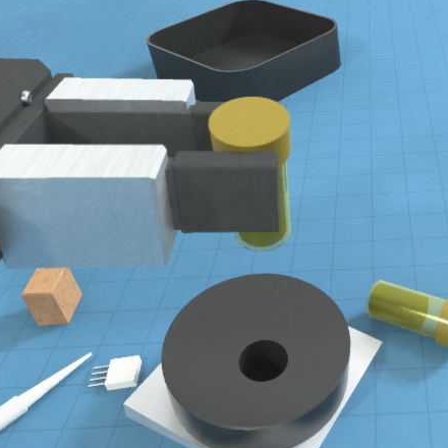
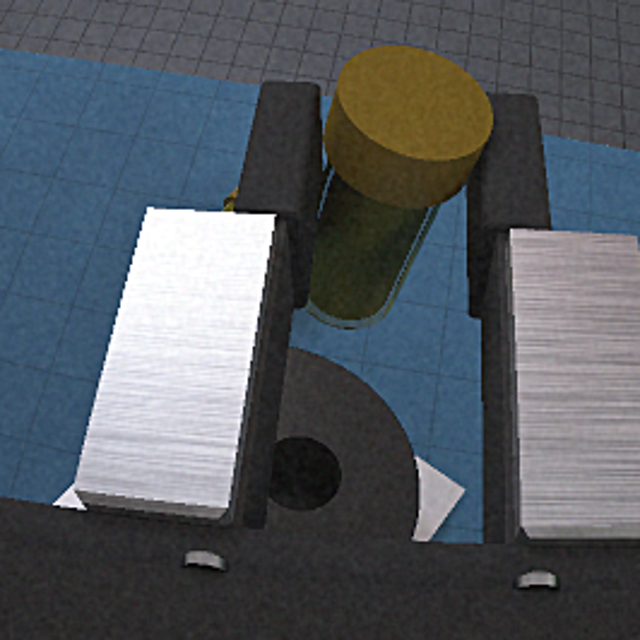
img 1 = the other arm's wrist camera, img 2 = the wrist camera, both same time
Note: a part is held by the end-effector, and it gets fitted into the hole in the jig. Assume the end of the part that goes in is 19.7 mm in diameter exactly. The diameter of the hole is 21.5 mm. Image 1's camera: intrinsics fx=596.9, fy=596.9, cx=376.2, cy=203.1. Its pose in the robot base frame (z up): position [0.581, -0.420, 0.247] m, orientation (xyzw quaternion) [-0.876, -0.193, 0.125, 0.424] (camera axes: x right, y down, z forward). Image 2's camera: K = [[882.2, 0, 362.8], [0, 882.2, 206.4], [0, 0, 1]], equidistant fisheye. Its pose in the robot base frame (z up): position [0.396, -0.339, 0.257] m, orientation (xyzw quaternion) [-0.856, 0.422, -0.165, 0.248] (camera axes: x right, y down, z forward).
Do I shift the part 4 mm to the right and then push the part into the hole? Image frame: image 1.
No. That move goes the wrong way. Tilt the part's rear end 4° away from the viewer, pivoting on its tip. Shift the part 4 mm to the left. Then push it straight in.
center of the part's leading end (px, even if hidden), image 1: (263, 232)
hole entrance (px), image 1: (263, 360)
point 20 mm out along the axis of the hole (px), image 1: (261, 332)
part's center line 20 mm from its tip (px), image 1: (258, 192)
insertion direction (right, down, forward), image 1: [-0.07, 0.75, 0.66]
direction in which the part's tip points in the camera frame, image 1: [-0.06, 0.70, 0.72]
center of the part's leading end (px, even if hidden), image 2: (343, 287)
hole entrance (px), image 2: (300, 473)
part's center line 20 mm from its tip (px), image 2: (368, 222)
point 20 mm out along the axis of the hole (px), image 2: (308, 440)
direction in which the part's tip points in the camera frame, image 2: [-0.23, 0.62, 0.75]
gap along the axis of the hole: 79 mm
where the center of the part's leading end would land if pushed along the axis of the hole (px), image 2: (301, 459)
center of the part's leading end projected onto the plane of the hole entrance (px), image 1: (272, 359)
